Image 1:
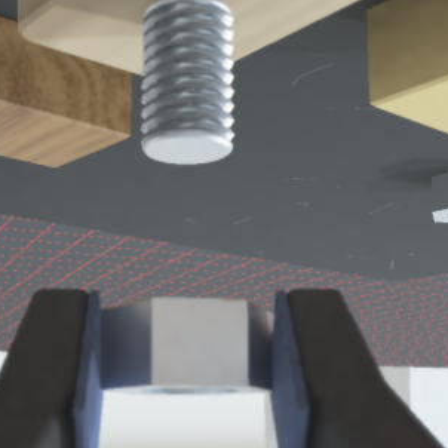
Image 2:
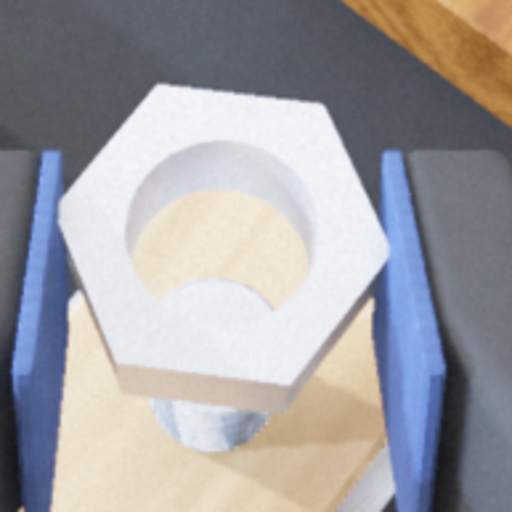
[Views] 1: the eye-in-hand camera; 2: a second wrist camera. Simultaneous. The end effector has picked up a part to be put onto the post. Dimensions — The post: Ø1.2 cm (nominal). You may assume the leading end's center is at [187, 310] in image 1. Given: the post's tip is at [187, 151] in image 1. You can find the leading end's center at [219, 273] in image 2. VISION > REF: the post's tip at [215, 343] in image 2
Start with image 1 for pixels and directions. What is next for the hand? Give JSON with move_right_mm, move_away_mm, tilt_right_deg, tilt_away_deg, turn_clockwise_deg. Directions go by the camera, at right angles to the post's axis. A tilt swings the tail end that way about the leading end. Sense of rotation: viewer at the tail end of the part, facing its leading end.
{"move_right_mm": 0.0, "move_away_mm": 0.0, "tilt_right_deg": 0, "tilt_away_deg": 0, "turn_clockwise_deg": 0}
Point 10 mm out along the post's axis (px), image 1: [187, 227]
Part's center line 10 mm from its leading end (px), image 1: [187, 389]
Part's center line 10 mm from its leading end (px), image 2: [222, 231]
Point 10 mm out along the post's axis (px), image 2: [217, 312]
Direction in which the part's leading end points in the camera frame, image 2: [0.00, 0.29, 0.96]
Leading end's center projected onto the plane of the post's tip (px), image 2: [215, 343]
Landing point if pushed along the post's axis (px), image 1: [187, 151]
